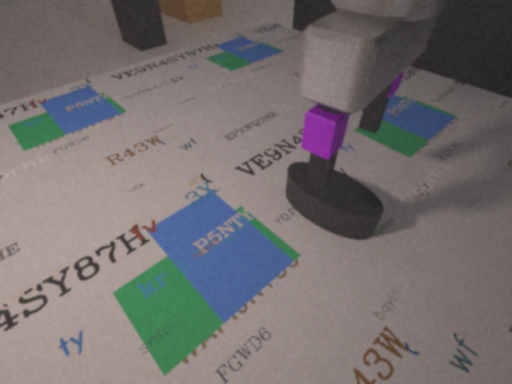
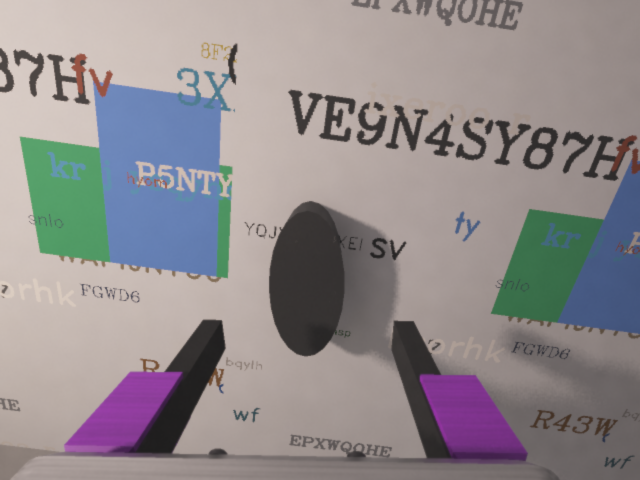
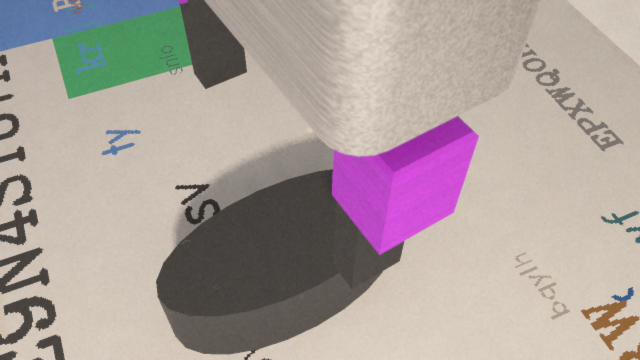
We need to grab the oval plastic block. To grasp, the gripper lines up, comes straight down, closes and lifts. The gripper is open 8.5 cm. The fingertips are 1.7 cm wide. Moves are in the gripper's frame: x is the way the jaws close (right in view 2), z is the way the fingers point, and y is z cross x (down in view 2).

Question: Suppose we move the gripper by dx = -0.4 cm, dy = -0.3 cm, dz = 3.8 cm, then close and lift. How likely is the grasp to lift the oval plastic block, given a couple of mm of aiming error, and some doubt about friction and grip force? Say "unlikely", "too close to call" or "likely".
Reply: unlikely

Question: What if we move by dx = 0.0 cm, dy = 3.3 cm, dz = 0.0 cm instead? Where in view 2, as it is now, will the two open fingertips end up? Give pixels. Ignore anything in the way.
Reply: [231, 385] and [388, 387]

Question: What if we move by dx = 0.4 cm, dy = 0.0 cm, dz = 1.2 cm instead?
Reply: [240, 320] and [395, 321]
